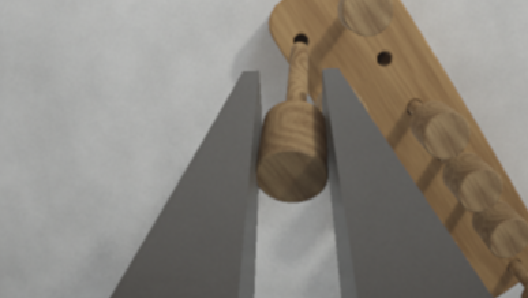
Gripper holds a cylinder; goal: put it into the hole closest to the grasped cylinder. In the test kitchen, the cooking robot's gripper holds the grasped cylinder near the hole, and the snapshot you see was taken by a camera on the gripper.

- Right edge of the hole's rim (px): (309, 41)
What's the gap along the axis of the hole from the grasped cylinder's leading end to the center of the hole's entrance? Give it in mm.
Hard to tell from nearly end-on: about 21 to 42 mm. A side view would help.
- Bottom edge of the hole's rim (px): (300, 49)
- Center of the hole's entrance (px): (300, 41)
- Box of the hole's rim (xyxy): [292, 33, 309, 49]
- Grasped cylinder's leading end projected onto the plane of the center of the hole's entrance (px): (299, 41)
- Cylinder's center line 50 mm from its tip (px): (294, 134)
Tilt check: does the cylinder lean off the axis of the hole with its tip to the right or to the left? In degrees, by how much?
Right, 2°
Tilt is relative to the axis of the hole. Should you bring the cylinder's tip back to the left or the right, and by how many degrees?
The left, 2°
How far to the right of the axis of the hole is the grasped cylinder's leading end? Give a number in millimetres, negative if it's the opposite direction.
-1
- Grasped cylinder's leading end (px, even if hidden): (299, 49)
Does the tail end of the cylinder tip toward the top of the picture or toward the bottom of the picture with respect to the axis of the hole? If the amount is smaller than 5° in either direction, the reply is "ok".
Down
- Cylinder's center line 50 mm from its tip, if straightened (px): (299, 68)
